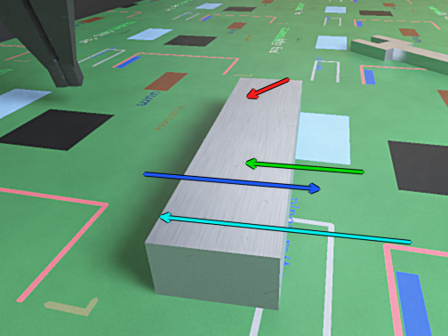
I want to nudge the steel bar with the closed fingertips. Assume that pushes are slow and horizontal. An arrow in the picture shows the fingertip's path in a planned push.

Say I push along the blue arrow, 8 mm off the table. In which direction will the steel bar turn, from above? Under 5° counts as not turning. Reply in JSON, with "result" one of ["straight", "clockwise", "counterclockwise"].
{"result": "counterclockwise"}
